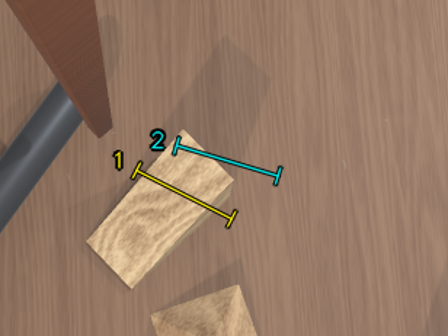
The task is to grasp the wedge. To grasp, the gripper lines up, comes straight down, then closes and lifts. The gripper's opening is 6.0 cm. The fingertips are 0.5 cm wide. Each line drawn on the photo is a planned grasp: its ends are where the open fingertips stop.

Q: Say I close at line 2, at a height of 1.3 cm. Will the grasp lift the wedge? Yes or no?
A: No
